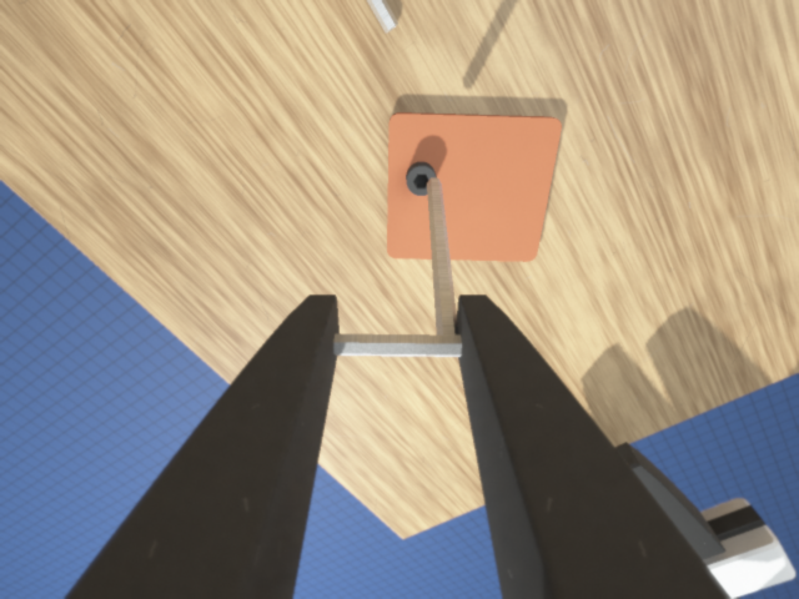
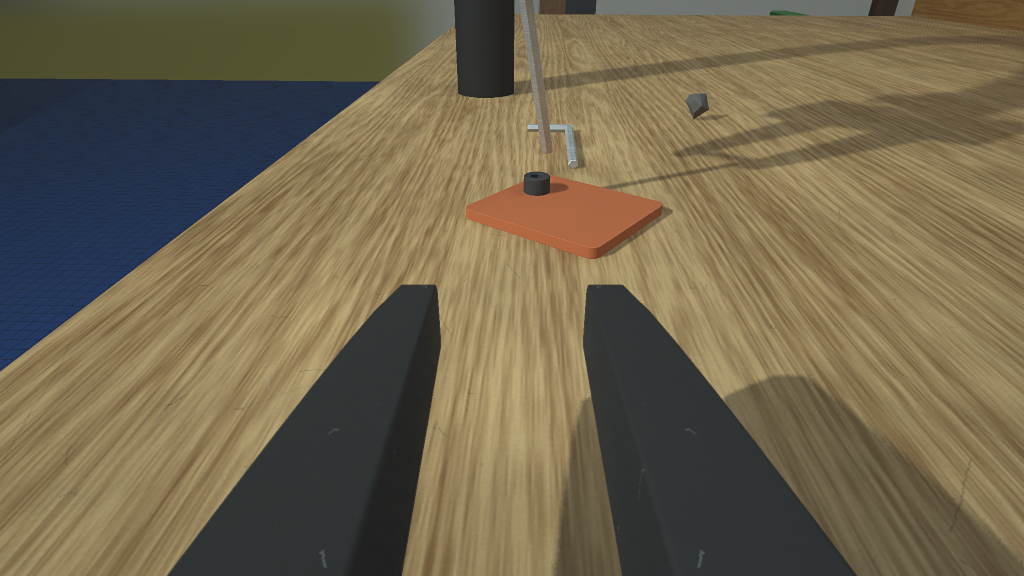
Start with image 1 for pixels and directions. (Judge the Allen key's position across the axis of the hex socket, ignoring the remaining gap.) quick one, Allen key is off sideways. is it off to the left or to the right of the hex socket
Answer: to the right

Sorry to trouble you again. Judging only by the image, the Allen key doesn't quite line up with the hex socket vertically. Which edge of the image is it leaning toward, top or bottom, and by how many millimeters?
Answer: Top, 2.0 mm

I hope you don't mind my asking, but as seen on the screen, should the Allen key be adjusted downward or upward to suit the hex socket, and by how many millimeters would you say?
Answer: Downward, 2.0 mm

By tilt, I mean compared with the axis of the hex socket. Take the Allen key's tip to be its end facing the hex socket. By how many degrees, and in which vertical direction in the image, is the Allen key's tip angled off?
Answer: 15° up
